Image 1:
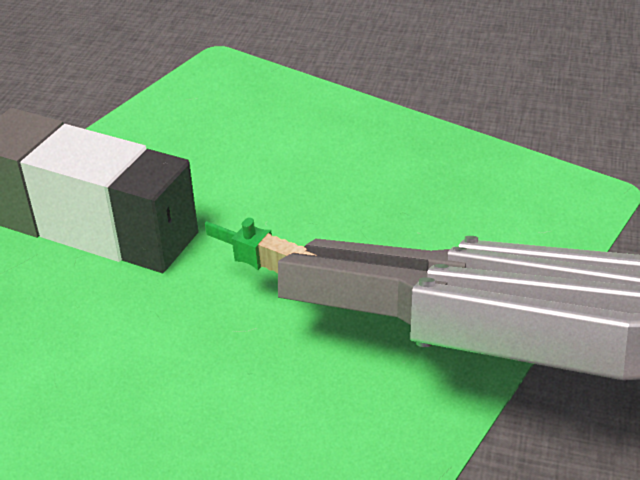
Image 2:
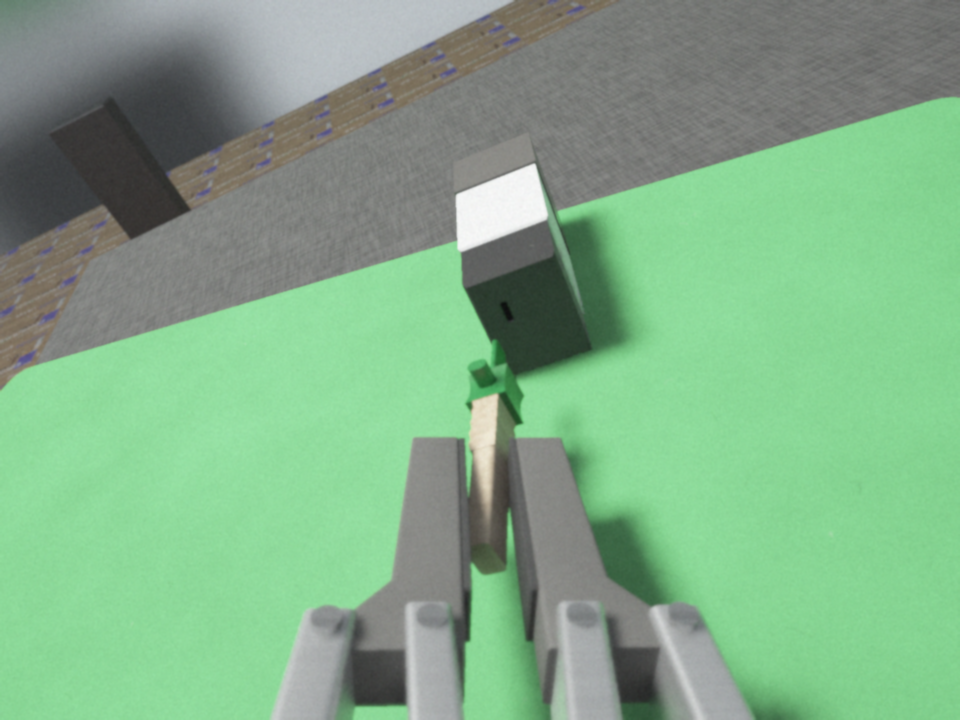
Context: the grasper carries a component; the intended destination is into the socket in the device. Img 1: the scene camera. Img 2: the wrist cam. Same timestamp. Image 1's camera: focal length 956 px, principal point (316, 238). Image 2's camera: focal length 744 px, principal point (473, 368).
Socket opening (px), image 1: (169, 214)
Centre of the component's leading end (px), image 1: (207, 228)
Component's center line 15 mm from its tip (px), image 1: (243, 242)
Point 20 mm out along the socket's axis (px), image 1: (219, 229)
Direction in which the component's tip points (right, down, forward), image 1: [-0.86, -0.32, 0.40]
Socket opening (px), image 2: (507, 312)
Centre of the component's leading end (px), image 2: (498, 348)
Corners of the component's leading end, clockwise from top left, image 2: (491, 340), (496, 338), (506, 356), (500, 358)
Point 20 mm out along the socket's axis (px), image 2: (512, 357)
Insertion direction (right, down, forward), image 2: [-0.03, -0.61, 0.79]
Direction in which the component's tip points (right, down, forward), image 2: [0.07, -0.64, 0.77]
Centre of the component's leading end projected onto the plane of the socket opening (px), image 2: (495, 310)
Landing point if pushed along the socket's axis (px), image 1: (164, 215)
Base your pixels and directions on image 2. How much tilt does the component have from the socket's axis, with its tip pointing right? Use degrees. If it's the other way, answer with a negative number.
6
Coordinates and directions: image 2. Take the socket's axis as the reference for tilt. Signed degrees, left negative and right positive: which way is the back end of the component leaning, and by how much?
-6°
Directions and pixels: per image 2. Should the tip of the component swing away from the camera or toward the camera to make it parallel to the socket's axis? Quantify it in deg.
1° away
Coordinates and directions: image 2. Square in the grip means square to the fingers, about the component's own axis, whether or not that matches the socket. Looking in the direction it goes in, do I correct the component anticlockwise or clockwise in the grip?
clockwise
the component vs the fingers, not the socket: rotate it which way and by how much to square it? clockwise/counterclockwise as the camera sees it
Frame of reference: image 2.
clockwise, 27°
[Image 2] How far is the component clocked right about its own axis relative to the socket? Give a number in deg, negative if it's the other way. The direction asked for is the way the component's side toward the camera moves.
-3
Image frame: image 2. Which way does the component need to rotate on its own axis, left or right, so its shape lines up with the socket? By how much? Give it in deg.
3° right
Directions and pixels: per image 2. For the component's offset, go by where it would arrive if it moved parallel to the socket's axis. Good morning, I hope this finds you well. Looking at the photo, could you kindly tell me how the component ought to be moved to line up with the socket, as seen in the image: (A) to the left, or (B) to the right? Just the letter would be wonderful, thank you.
B
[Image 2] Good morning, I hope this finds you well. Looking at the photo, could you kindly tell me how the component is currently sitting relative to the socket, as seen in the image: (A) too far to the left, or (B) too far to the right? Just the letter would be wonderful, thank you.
A
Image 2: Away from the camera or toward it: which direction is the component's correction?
Away from the camera.
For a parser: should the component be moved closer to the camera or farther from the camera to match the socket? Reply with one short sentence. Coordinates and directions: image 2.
It should be moved farther from the camera.
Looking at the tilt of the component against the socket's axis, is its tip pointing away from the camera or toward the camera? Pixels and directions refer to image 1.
Away
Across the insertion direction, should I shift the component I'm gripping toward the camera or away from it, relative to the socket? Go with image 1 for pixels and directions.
I should shift it away from the camera.
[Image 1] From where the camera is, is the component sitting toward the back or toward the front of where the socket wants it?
front
